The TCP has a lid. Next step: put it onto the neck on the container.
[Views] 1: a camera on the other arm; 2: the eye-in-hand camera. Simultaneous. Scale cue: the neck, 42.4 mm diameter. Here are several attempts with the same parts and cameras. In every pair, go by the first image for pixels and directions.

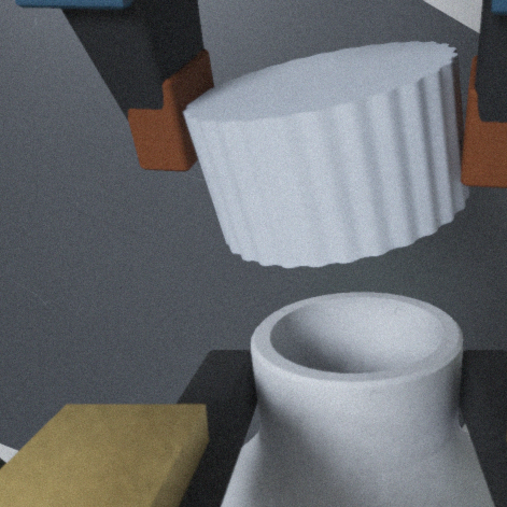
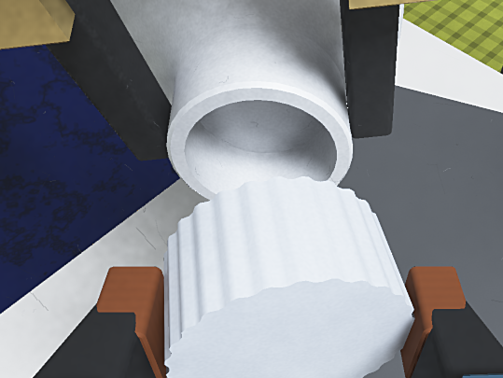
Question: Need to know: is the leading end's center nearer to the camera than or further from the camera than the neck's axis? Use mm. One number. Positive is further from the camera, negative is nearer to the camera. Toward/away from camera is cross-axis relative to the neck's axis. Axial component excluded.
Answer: 8

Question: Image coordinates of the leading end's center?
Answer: (345, 209)

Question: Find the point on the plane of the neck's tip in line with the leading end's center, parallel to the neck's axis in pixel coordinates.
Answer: (348, 315)

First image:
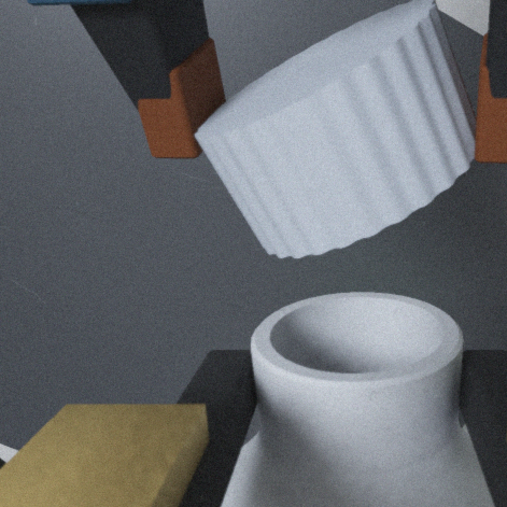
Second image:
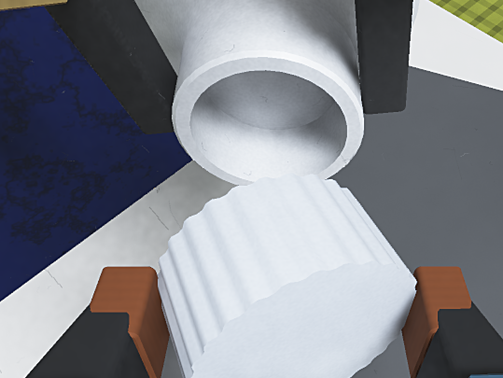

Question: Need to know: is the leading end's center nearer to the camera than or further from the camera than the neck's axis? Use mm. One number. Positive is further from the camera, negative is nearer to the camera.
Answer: 12

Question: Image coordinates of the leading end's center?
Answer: (367, 186)

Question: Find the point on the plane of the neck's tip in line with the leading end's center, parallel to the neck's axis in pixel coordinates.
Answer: (368, 306)
